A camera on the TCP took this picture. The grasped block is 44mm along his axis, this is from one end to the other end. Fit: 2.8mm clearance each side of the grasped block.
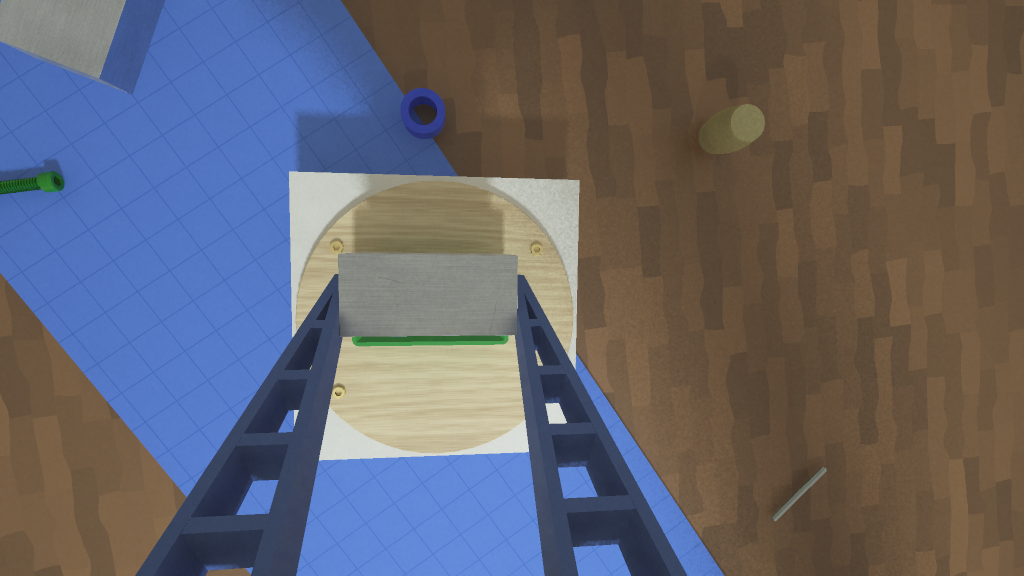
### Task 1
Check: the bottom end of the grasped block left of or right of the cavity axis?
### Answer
right
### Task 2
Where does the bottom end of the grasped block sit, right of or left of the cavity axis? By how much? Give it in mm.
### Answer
1.5 mm right
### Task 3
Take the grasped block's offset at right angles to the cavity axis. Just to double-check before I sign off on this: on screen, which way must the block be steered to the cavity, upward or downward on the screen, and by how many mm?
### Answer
Downward, 8.1 mm
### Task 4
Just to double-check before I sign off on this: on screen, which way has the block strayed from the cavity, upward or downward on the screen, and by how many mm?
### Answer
Upward, 8.1 mm
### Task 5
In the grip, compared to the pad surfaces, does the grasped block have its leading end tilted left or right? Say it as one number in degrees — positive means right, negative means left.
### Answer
0
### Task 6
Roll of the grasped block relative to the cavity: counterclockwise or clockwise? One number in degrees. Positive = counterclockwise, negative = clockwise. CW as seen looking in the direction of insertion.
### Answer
0
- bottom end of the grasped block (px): [434, 284]
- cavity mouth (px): [431, 301]
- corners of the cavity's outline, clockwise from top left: [360, 265], [500, 266], [499, 336], [361, 337]
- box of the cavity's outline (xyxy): [360, 265, 500, 337]
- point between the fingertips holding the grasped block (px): [431, 283]
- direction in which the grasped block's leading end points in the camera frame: [-0.12, -0.08, 0.99]
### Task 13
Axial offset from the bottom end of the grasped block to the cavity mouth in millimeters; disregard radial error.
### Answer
Unclear when looking along the axis: probably 14 to 36 mm. A look from the side would settle it.
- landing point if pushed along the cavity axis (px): [435, 281]
